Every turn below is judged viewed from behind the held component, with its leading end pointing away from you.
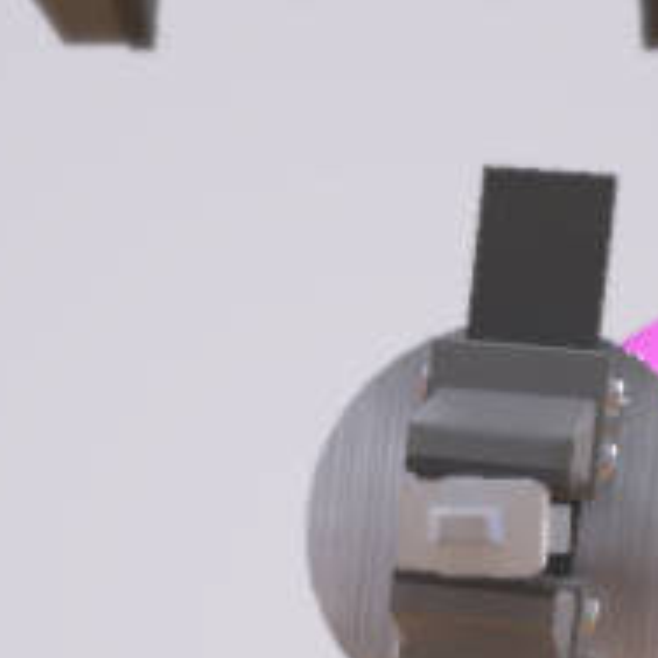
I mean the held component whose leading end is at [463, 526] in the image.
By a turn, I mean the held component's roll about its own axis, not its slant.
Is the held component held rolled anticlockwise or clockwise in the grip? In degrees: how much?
Clockwise, 5 degrees
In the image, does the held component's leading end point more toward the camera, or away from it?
Toward
